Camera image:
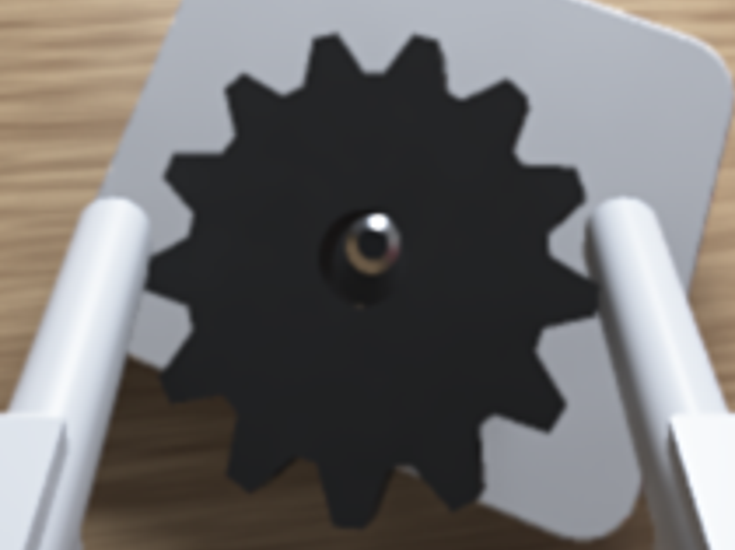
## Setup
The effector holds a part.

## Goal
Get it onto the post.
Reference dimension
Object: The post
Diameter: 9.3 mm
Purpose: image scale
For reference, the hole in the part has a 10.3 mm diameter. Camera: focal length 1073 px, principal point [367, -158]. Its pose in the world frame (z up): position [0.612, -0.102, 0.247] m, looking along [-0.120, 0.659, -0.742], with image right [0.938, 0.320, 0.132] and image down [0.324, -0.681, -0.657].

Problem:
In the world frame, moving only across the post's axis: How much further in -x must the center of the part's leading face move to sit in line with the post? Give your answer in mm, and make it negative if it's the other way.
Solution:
0.6
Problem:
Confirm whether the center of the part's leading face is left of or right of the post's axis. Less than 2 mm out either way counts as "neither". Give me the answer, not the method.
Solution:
neither
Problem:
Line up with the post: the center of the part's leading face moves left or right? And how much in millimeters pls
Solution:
0.0 mm
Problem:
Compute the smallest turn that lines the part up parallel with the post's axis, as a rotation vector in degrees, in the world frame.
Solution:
[1, 10, 4]
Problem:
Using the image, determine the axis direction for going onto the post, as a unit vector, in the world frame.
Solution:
[0.00, 0.38, -0.92]
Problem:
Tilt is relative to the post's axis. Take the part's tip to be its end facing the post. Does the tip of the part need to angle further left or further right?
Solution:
Further left
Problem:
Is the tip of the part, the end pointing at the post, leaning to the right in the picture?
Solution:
Yes
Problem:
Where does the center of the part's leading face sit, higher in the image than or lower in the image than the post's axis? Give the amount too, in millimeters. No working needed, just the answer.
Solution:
lower, 1.8 mm
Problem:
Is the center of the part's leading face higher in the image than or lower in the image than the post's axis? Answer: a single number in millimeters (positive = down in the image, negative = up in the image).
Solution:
1.8
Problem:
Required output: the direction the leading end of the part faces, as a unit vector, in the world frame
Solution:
[0.18, 0.37, -0.91]
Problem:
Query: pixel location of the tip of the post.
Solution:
[372, 243]
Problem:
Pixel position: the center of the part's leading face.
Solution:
[374, 261]
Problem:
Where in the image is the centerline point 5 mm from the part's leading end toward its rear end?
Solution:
[367, 259]
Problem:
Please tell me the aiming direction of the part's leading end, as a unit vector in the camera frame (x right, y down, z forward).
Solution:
[0.17, 0.41, 0.90]
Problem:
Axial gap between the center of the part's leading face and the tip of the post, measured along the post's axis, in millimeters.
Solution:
Can't tell exactly when looking along the axis: probably 54 to 74 mm. A look from the side would help.
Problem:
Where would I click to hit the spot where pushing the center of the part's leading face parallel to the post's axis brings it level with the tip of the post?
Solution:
[372, 255]
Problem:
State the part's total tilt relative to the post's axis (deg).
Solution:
11 deg
